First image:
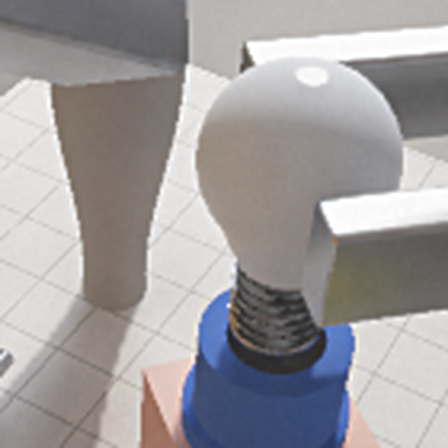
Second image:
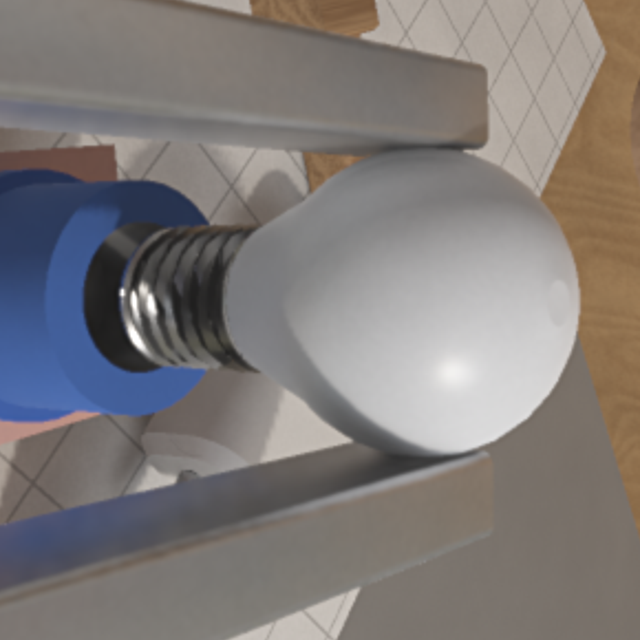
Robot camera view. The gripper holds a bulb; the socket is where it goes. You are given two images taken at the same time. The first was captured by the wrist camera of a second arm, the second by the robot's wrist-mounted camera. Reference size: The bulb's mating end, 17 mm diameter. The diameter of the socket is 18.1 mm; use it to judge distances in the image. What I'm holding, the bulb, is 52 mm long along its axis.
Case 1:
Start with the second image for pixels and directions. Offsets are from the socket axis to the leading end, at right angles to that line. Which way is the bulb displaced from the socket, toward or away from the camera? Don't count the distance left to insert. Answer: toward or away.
away
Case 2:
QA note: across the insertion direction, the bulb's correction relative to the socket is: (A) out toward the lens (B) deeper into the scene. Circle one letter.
A
